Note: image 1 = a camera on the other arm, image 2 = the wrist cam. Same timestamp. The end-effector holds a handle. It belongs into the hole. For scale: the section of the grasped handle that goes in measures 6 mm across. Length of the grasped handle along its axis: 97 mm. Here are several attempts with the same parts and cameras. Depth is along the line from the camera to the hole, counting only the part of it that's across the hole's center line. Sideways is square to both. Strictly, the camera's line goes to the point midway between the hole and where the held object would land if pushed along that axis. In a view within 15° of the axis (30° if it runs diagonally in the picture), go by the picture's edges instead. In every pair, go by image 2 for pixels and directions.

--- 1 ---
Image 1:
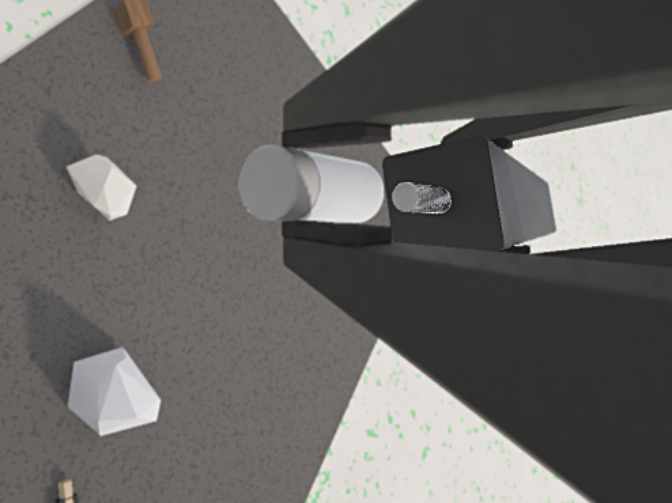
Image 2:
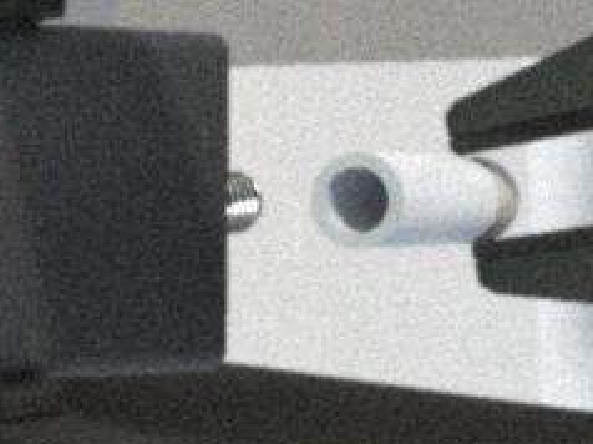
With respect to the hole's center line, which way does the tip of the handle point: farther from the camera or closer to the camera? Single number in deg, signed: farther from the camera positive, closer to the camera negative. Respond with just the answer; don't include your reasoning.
0

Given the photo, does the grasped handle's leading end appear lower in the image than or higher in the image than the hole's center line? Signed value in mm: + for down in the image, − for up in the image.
0
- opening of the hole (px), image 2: (355, 200)

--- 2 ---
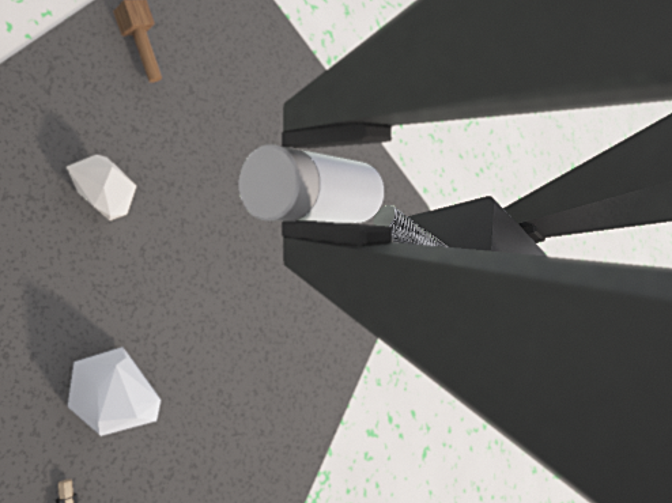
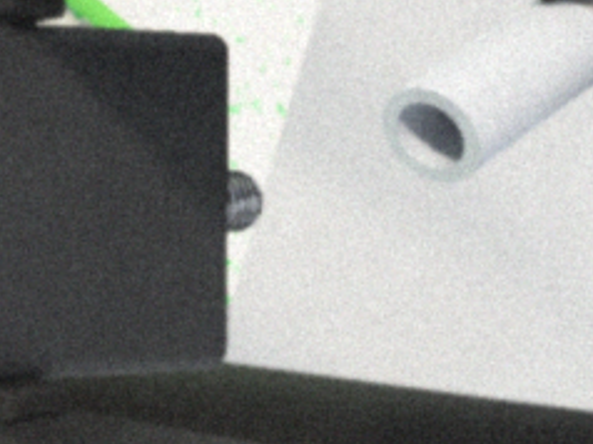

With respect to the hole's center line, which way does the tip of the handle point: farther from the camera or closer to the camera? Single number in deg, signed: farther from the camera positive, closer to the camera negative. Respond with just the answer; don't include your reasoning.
+26

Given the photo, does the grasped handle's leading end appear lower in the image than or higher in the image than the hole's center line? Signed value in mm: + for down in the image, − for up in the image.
-5
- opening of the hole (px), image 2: (429, 136)

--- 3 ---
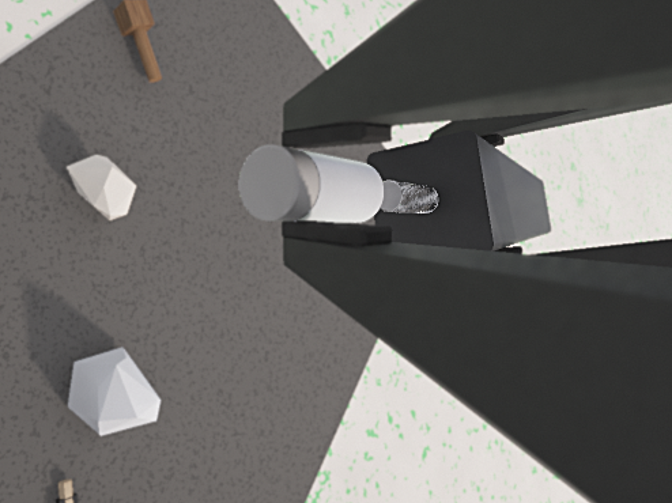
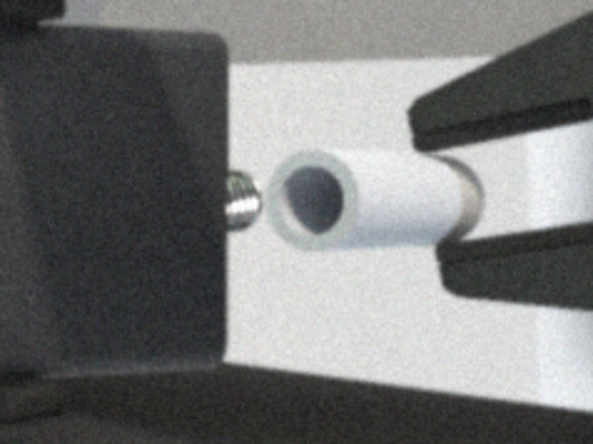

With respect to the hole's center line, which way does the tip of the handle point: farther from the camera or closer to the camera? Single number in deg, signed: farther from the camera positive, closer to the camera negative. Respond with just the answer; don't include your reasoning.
0

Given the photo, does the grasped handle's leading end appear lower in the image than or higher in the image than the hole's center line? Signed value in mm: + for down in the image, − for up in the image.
0
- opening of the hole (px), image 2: (310, 200)
